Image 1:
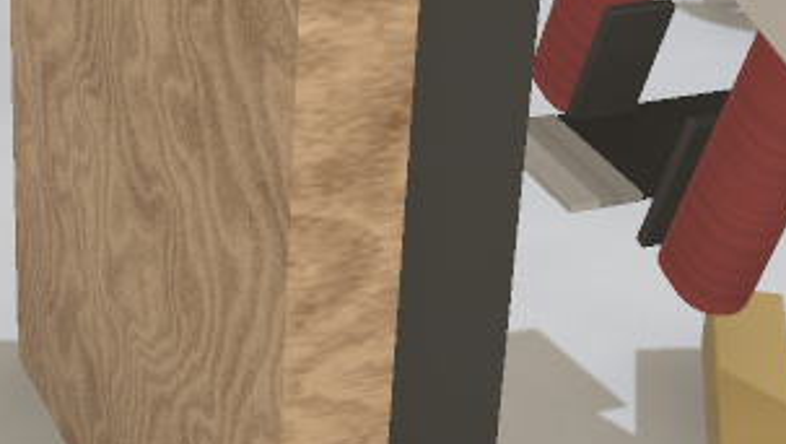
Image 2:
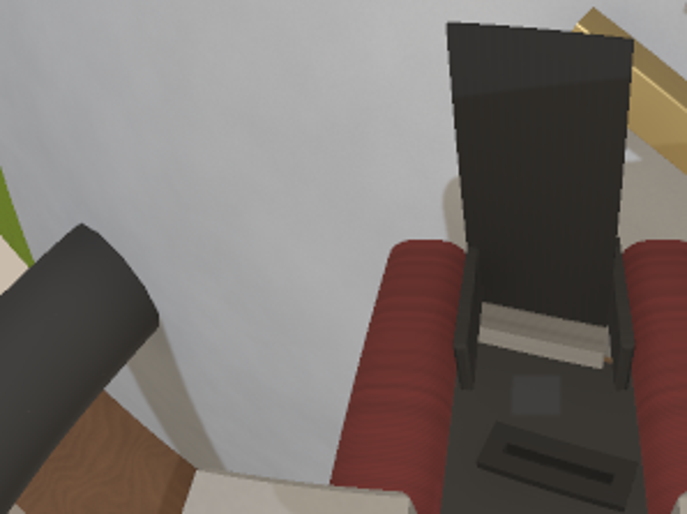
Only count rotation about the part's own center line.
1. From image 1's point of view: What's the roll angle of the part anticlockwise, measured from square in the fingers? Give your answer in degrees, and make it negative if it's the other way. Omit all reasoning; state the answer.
+16
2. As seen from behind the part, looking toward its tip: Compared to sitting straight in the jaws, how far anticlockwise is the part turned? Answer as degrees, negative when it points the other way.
-16
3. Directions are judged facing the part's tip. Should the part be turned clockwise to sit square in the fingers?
Yes
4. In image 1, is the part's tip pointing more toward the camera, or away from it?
Toward
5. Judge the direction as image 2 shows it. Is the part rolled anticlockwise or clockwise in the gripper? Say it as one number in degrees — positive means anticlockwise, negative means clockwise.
-16
